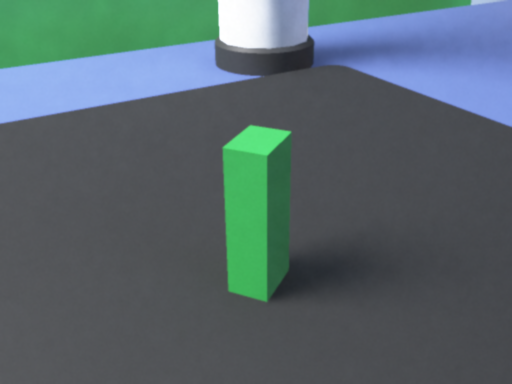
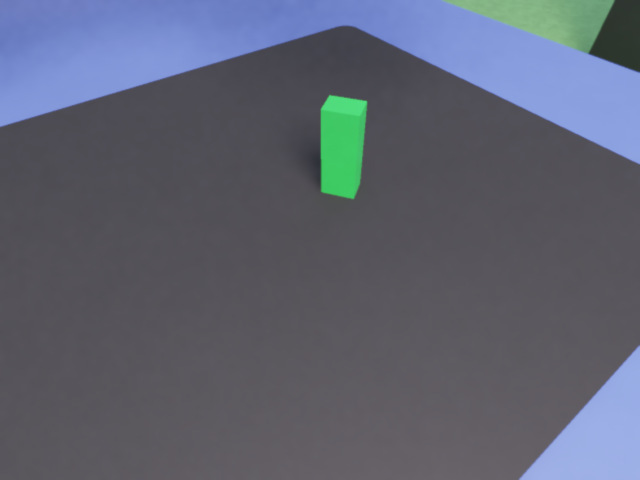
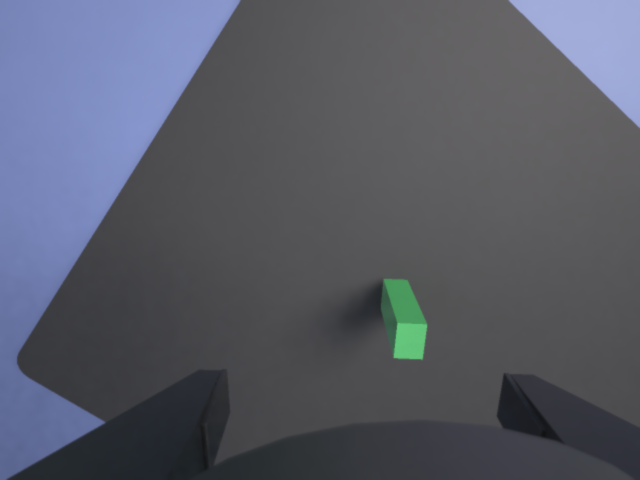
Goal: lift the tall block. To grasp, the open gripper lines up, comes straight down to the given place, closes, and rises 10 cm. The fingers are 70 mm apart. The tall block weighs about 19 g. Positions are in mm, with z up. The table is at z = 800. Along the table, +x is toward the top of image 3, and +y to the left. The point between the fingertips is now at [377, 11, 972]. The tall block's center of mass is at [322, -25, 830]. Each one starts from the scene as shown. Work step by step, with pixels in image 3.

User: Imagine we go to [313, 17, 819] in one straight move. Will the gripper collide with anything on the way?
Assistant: Path of the gripper's tip: [363, 392] to [333, 319]
Height above the table: 172 mm to 19 mm
After 123 mm, a finger hits the tall block at [400, 340].
Answer: Yes.

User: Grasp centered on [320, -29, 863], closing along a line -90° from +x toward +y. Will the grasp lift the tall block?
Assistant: Open fingertips: [354, 347] and [482, 349]
Their height above the table: 63 mm
Way in: clear.
Between the pads: nothing. They close 3 mm short of it.
Answer: No.
